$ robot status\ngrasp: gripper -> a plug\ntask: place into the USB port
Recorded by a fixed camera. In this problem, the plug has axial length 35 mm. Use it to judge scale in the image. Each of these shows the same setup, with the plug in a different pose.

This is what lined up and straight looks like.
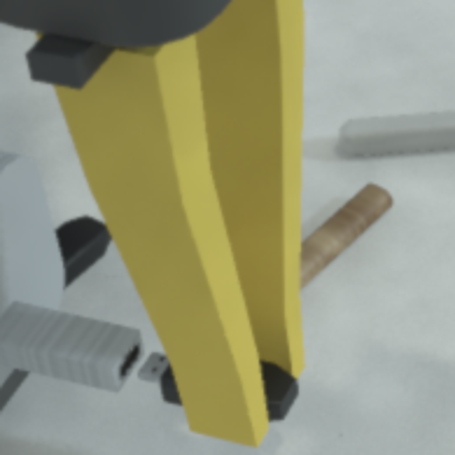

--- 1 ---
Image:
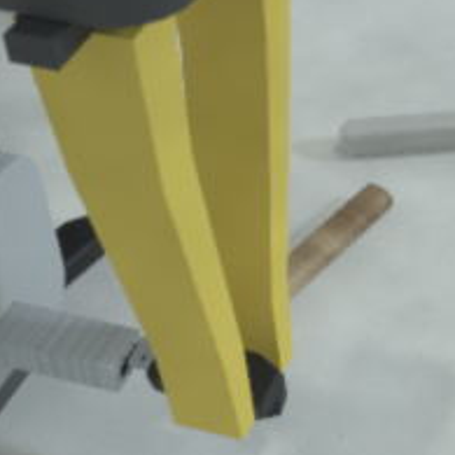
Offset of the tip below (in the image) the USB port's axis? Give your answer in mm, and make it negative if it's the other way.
-2.8
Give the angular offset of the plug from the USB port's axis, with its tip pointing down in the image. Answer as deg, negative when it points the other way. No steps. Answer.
-4
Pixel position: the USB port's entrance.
[128, 361]

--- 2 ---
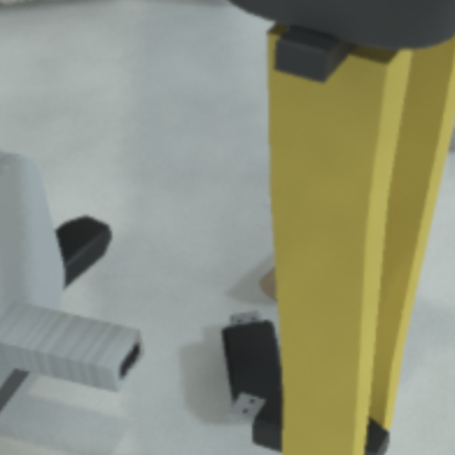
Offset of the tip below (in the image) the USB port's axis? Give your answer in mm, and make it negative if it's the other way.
4.3
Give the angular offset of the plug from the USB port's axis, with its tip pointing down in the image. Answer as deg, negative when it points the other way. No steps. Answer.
-4
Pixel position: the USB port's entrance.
[128, 361]

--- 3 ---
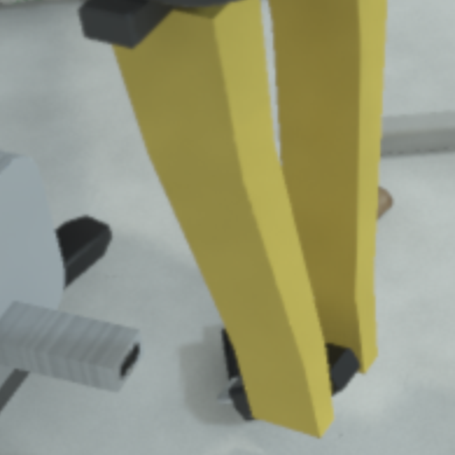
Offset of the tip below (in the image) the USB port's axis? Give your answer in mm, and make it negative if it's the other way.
1.5
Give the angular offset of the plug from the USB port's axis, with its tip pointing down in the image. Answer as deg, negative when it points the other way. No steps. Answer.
17
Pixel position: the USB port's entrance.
[128, 361]

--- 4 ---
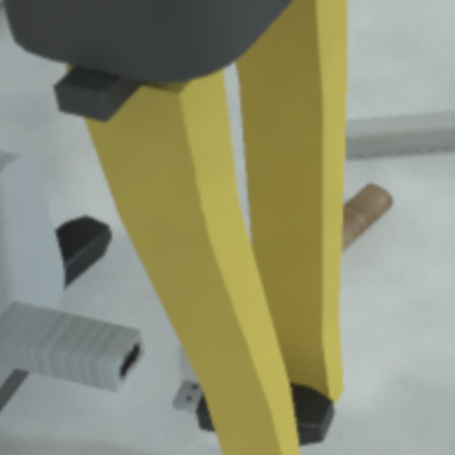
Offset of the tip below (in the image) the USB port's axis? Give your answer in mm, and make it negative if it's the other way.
4.6
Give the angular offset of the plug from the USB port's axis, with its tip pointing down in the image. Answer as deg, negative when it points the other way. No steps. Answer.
3
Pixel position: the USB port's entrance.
[128, 361]

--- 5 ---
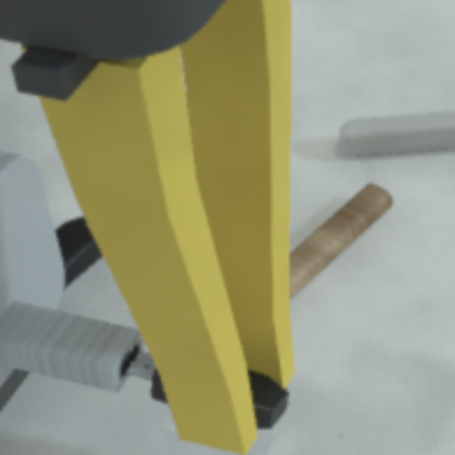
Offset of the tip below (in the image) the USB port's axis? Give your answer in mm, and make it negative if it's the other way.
0.0
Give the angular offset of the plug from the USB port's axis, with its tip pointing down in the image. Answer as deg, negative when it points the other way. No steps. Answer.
-5
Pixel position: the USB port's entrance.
[128, 361]

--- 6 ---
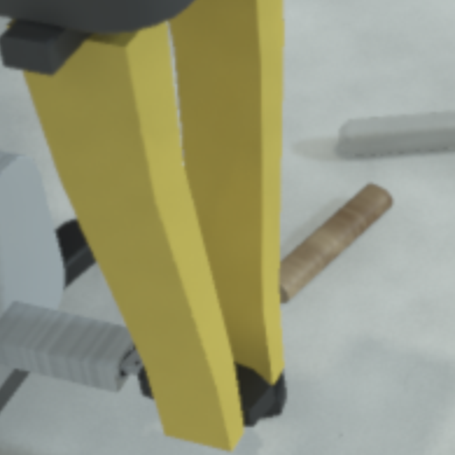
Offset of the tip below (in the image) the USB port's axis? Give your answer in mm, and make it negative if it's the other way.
-0.9
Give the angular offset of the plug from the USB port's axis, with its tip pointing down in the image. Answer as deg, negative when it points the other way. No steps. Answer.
-6
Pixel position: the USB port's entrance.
[128, 361]

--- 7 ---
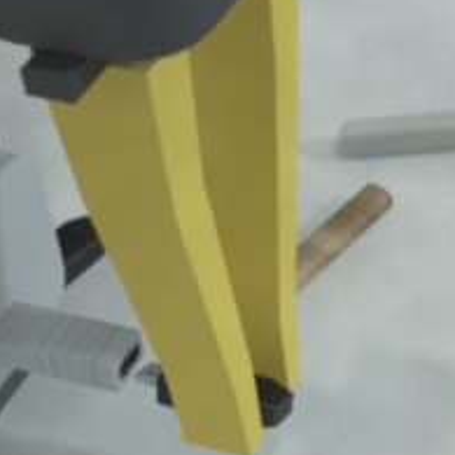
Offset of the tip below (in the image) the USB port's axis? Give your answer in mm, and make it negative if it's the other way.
1.5
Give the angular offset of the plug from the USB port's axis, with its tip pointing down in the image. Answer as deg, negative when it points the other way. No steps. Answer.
-2
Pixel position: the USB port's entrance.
[128, 361]
